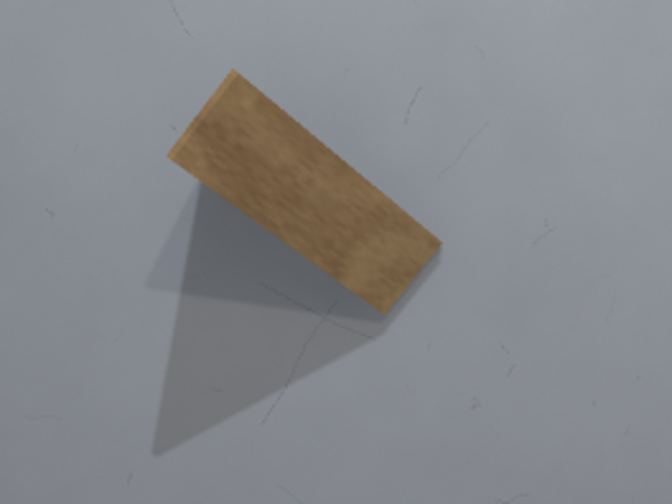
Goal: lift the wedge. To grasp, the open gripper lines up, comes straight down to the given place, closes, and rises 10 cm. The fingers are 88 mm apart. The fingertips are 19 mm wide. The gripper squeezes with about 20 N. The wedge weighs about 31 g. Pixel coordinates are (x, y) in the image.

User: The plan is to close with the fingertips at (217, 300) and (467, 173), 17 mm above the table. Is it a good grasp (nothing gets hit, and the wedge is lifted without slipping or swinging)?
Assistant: No.
